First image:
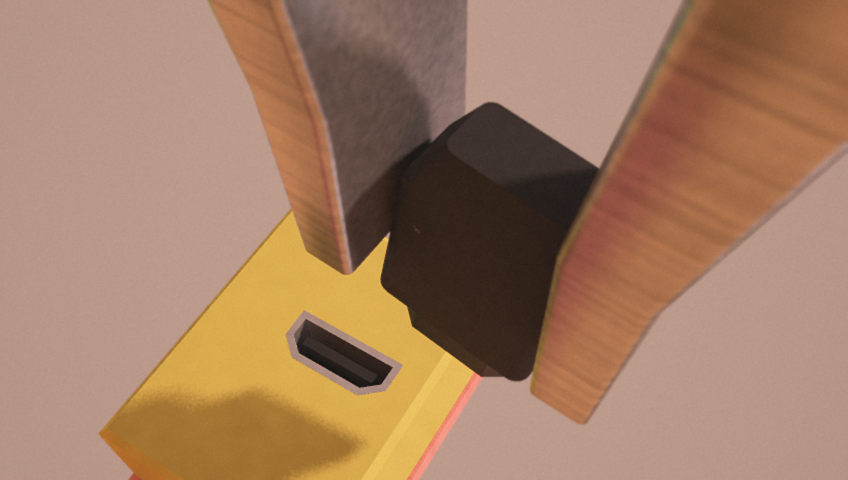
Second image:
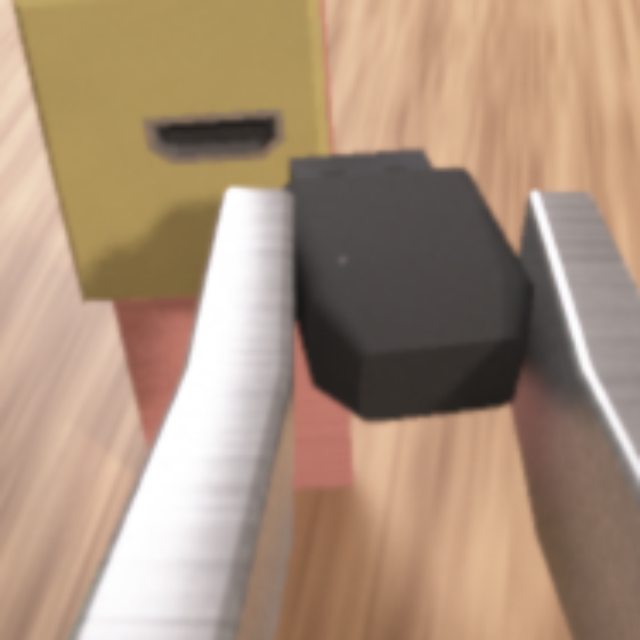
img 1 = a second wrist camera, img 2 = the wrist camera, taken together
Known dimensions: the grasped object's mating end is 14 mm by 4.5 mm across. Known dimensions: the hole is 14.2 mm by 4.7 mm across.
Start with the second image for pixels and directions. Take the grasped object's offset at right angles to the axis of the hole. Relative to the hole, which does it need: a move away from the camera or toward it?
away

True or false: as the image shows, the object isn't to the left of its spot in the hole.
True

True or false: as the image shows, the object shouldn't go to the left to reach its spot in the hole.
False

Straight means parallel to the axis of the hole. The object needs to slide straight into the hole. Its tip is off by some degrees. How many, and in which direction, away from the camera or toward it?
4 degrees, away from the camera.

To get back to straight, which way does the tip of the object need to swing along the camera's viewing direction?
Toward the camera

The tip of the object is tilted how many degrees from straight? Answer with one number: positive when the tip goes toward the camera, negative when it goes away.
-4°

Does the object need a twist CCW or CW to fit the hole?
It needs a 4° twist CCW.

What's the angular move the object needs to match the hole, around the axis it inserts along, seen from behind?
4 degrees counterclockwise

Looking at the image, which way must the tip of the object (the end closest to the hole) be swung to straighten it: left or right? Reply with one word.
right

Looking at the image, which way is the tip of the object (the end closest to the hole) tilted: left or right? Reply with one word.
left
